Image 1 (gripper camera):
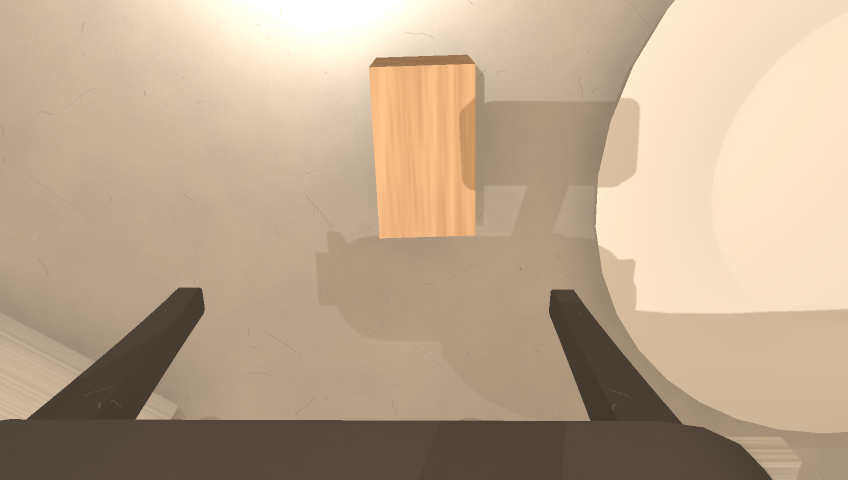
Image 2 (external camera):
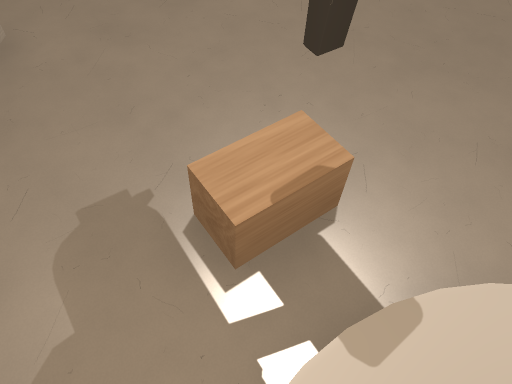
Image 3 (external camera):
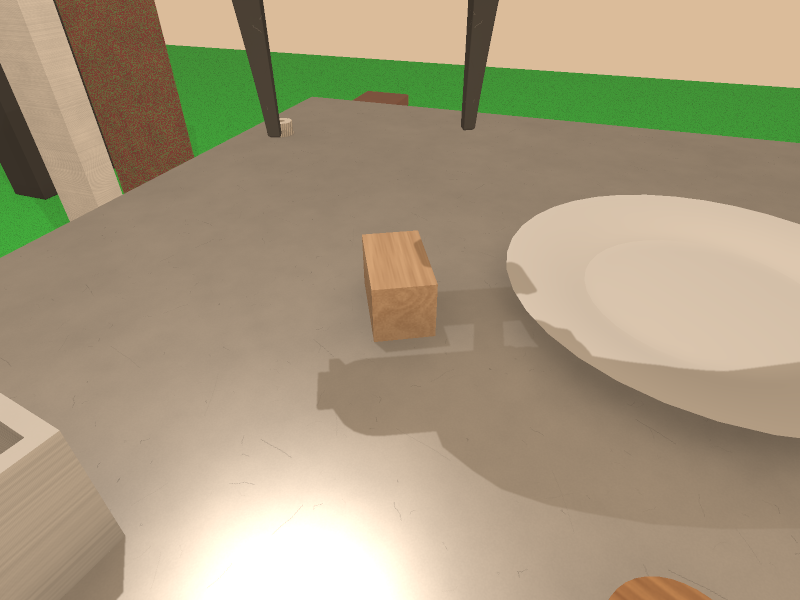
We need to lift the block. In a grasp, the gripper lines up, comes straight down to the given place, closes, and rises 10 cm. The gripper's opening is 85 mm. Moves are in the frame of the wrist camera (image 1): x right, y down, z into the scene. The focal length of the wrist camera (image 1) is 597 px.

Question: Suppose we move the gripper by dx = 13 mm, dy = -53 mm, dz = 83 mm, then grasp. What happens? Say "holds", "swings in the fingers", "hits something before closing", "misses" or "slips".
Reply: holds
